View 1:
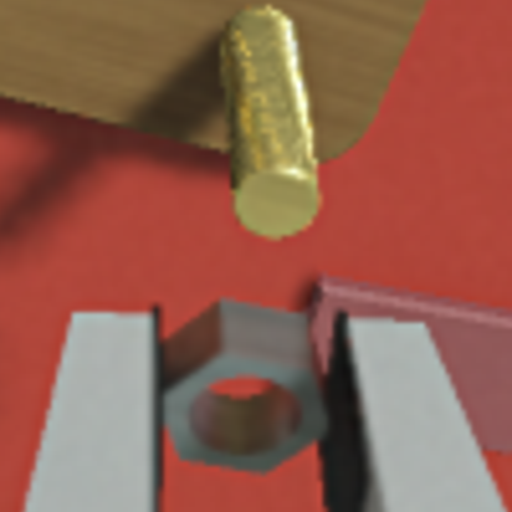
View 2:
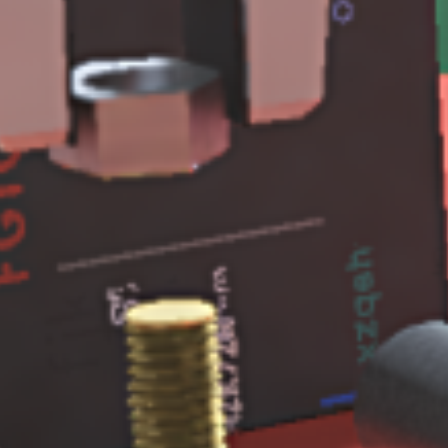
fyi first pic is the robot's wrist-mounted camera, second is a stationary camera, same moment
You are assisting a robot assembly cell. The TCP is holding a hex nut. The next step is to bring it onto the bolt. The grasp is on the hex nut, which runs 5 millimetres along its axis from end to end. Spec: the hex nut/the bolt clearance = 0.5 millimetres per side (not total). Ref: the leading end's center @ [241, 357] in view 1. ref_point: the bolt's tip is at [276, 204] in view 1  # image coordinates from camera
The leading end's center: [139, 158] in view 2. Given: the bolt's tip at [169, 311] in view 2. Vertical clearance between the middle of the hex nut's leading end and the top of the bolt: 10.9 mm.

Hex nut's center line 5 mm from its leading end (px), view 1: [244, 415]
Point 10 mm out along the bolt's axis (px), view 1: [286, 298]
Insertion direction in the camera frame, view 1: [0.00, -0.65, 0.76]
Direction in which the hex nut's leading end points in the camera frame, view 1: [0.01, -0.70, 0.71]
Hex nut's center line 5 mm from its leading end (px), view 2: [135, 80]
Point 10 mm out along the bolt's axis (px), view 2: [159, 157]
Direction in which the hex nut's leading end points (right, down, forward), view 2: [0.08, 0.97, 0.24]
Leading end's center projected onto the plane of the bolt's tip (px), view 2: [151, 328]
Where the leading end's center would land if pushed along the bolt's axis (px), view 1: [235, 253]

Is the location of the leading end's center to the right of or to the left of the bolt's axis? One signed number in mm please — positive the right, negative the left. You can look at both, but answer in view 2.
-1.2

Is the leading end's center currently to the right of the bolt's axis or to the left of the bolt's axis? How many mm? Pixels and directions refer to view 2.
Left, 1.2 mm

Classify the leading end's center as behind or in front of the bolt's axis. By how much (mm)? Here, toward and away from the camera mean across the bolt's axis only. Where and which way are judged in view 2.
In front, 4.7 mm

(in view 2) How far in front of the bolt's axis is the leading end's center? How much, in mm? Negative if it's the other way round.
4.7

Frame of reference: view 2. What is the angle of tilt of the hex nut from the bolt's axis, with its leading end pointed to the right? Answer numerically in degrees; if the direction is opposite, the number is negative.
-1

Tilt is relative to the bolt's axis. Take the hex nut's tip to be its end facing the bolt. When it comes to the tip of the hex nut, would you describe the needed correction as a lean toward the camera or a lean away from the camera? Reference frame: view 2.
Toward

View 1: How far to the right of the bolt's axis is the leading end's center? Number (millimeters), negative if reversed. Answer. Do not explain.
-3.1

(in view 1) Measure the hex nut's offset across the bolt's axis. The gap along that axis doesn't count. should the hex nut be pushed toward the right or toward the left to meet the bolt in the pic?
toward the right
